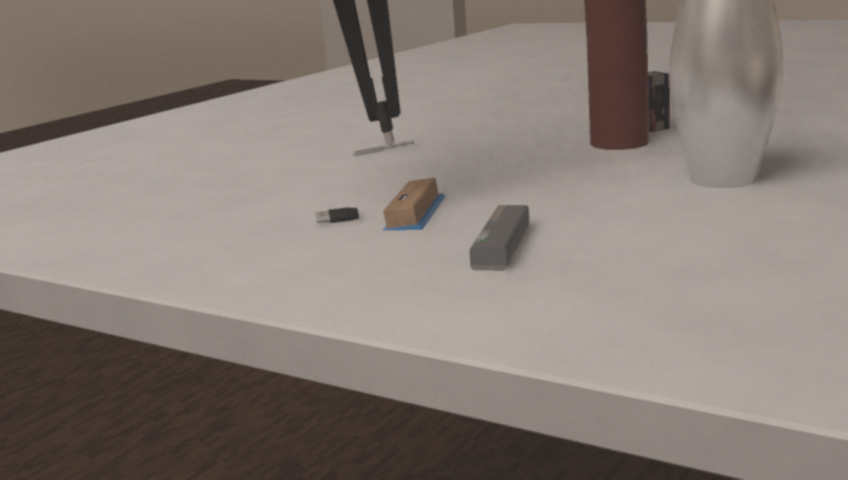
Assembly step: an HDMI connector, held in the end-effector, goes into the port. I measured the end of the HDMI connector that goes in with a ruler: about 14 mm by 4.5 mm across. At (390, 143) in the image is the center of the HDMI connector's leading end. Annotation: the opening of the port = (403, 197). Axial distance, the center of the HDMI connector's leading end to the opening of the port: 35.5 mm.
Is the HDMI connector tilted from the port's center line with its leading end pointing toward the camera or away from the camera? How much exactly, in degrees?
toward, 3 degrees

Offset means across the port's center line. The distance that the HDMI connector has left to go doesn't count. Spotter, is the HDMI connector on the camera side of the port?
No

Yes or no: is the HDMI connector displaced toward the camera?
No

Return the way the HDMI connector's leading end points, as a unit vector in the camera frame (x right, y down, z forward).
[0.21, 0.95, 0.23]

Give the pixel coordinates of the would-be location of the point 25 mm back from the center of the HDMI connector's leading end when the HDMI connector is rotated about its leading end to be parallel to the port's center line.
(383, 107)

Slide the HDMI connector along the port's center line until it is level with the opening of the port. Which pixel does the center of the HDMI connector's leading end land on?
(401, 193)
